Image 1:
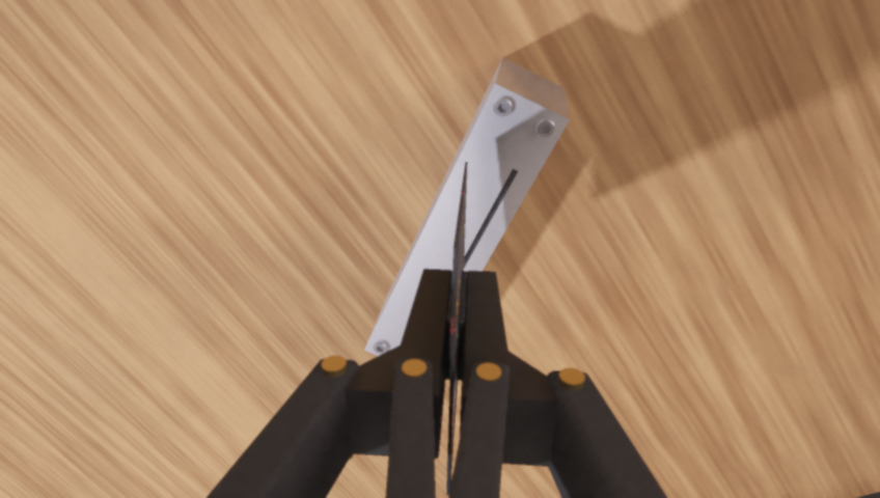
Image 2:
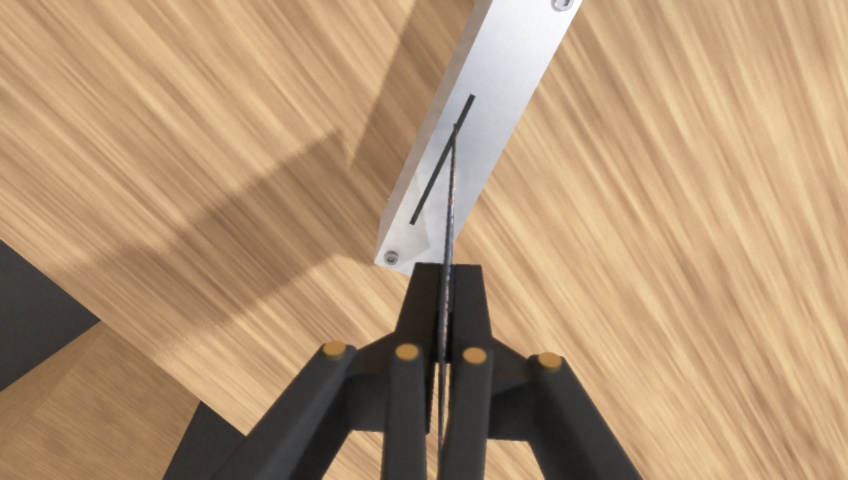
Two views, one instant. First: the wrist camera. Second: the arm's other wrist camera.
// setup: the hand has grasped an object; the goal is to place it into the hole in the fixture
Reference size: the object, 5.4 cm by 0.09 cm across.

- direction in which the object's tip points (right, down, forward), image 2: [0.08, -0.63, 0.77]

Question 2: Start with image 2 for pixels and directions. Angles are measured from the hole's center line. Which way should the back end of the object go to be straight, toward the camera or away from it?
Toward the camera, by 10°.

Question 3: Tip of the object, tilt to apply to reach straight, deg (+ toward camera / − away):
-10°

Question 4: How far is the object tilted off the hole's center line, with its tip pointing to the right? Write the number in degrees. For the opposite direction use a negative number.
+6

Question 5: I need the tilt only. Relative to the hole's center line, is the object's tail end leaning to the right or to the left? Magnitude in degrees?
left, 6°
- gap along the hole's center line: 0.0164 m
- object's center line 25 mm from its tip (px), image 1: (461, 269)

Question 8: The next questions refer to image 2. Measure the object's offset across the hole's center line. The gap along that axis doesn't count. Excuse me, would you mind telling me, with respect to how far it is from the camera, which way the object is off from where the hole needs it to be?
Too far from the camera

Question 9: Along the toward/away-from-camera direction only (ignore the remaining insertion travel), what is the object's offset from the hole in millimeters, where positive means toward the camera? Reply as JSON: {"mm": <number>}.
{"mm": -5.4}
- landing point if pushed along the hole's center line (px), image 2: (451, 176)
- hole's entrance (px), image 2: (440, 163)

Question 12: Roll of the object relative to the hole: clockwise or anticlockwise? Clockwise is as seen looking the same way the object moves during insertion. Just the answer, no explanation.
anticlockwise
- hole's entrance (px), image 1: (479, 234)
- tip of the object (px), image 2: (453, 193)
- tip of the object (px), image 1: (463, 243)
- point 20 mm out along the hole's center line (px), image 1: (474, 262)
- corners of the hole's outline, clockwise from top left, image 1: (512, 168), (518, 171), (451, 291), (446, 289)
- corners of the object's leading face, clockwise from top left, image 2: (453, 127), (456, 127), (453, 249), (450, 249)
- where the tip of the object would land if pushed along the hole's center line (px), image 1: (468, 221)
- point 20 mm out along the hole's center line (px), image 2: (442, 184)
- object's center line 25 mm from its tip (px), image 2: (450, 239)
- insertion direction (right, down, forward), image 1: [0.16, -0.47, 0.87]
